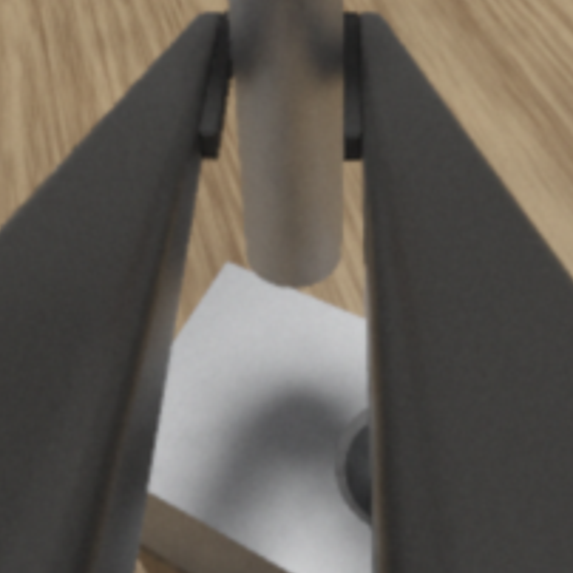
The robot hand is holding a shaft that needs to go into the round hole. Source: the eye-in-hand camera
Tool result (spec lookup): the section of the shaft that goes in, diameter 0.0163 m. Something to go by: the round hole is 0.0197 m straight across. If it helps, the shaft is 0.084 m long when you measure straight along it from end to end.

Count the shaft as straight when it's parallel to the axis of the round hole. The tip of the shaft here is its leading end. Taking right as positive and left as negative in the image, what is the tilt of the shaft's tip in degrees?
-6°

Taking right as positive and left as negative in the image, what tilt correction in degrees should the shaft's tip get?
6°

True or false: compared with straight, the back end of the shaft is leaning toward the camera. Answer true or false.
false

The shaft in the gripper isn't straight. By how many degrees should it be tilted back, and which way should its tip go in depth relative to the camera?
7°, tip away from the camera

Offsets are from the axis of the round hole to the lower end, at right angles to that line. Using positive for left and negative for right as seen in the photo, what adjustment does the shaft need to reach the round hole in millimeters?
-12.9 mm

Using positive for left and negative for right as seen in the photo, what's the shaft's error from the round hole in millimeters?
+12.9 mm

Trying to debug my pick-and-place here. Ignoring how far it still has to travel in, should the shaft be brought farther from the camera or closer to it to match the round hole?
Closer

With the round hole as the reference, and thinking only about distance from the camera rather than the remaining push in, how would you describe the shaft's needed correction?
Closer to the camera

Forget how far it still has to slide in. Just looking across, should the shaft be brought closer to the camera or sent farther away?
closer
